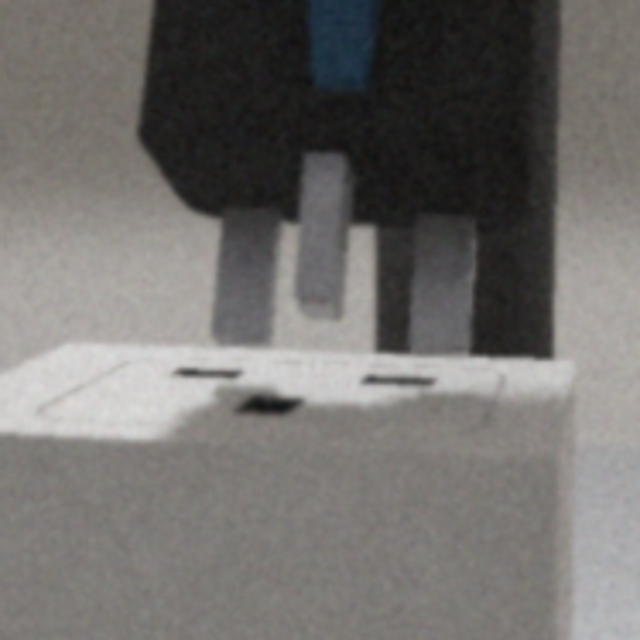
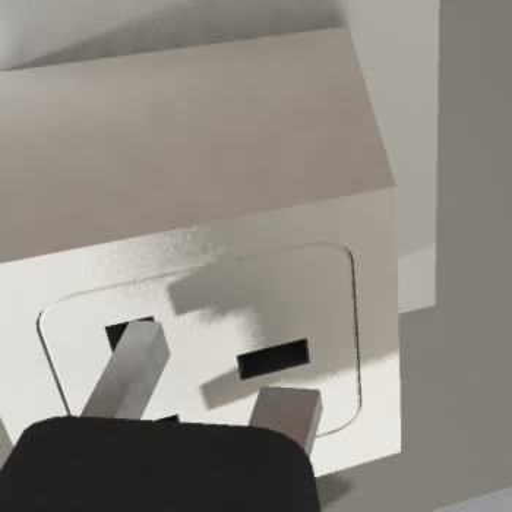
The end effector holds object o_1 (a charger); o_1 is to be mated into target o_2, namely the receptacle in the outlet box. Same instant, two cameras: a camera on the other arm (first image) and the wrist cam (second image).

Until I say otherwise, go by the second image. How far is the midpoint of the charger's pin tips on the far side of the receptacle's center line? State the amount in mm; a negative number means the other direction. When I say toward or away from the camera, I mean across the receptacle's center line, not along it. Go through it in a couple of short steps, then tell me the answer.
The second image: leading end at x=238, y=391, receptacle at x=219, y=372
The first image: leading end at x=327, y=329, receptacle at x=284, y=392
Let g be the gap along the axis, d the offset away from the second image's camera, and s the offset to the right in the second image
s ≈ 2.2 mm
In the second image it looks 2.8 mm out along the axis: 0.81 g + 0.59 d - 0.01 s = 2.8
In the first image it looks 4.5 mm across the axis (right is positive): -0.96 d - 0.28 s = 4.5
Solving: g = 7.4 mm, d = -5.3 mm
=> -5.3

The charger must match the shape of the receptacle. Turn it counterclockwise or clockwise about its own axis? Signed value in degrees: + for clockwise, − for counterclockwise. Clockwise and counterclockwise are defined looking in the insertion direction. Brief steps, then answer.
Across its leading end, its midline runs from x=153, y=386 to x=322, y=396
Matched to the receptacle, that would run from x=153, y=384 to x=322, y=398
So it's rolled about 2° counterclockwise
=> 2

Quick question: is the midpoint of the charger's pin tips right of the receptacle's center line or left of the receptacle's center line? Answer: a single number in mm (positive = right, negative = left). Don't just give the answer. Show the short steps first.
Leading end at x=238, y=391, receptacle at x=219, y=372
Gap along the axis ≈ 7.3 mm
Pushed straight in, it lands at x=235, y=345
Its miss has a component of 16.8 px right
Scale that way ≈ 7.56 px/mm
Offset = 16.8 / 7.56 = 2.2 mm
=> 2.2
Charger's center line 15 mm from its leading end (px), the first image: x=338, y=194
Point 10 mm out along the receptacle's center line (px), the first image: x=284, y=299
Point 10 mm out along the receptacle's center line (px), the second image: x=222, y=437
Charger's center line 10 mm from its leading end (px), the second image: x=210, y=465
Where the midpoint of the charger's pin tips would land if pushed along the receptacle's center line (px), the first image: x=327, y=398

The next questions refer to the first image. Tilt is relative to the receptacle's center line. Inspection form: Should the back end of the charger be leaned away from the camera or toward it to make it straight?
The back end should be leaned 21° toward the camera.

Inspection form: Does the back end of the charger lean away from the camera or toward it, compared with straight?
The back end leans 21° away from the camera.

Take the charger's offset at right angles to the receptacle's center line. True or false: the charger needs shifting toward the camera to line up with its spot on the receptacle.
False
